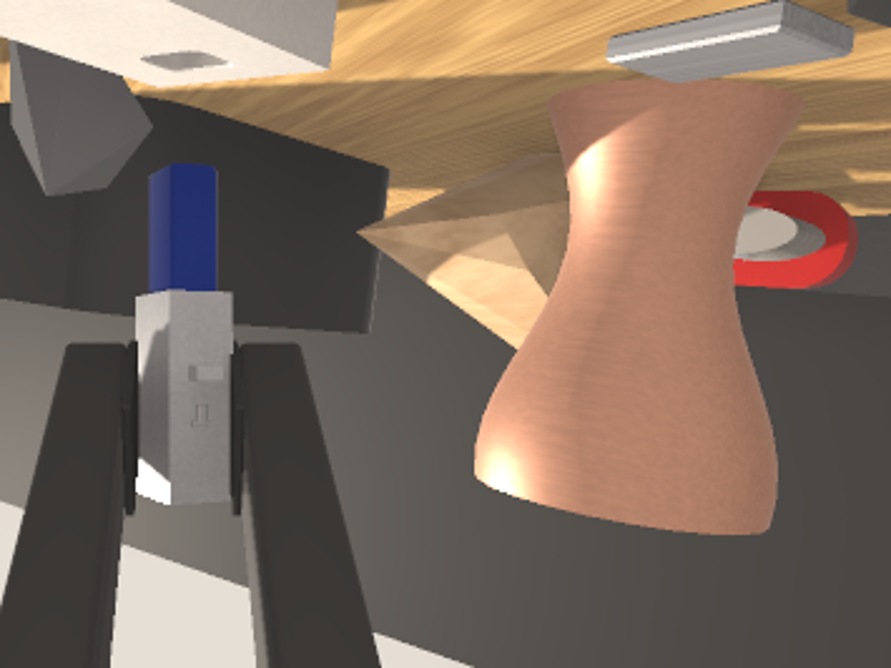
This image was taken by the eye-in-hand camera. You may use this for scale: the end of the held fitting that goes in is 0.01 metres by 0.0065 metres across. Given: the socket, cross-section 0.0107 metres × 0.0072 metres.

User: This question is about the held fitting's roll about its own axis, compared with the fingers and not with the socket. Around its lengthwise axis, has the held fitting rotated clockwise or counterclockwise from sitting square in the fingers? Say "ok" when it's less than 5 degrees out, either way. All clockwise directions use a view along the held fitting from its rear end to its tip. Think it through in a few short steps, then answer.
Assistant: Across its tip, its midline runs from (160, 169) to (203, 173)
Square in the fingers, that would run from (159, 171) to (205, 171)
So it's rolled about 23° clockwise
So: Clockwise
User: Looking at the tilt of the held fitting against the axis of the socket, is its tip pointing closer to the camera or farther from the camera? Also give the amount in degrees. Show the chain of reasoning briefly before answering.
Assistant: If it were straight, the held fitting would be seen about 83° from end-on
It's seen about 78° from end-on
Its rear end leans 83 - 78 = 5° closer to the camera, so its tip points farther from the camera
So: Farther, 5 degrees
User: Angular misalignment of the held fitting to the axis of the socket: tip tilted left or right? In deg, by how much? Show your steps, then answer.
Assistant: Tip at (182, 171)
30 mm back along its center line: (182, 398)
If it were straight, that would be at (157, 395)
The difference has a component of 24.4 px right
At about 7.5 px/mm, that's 24.4 / 7.5 = 3.3 mm
Its rear end leans asin(3.3 / 30) = 6° that way, so its tip points left
So: Left, 6 degrees
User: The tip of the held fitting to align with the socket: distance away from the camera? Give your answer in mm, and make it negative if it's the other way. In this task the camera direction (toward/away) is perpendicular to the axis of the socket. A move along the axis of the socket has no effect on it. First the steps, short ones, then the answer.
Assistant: Tip at (182, 171), socket at (186, 61)
Gap along the axis ≈ 12.9 mm
Pushed straight in, it lands at (193, 73)
Its miss has a component of 10.2 px farther from the camera
Scale that way ≈ 1.85 px/mm
Offset = 10.2 / 1.85 = 5.5 mm
So: -5.5
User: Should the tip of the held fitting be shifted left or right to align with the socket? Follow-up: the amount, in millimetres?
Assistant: Left, 1.0 mm
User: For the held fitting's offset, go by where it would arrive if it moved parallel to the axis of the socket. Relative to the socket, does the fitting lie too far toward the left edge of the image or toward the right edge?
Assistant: It lies too far toward the right edge.
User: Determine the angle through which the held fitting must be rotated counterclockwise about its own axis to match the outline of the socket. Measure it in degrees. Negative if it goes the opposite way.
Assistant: -24
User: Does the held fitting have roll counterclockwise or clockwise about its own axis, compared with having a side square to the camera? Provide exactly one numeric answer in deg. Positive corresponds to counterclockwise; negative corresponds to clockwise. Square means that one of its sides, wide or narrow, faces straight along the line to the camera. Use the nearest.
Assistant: -22
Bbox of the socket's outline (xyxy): [136, 50, 236, 72]
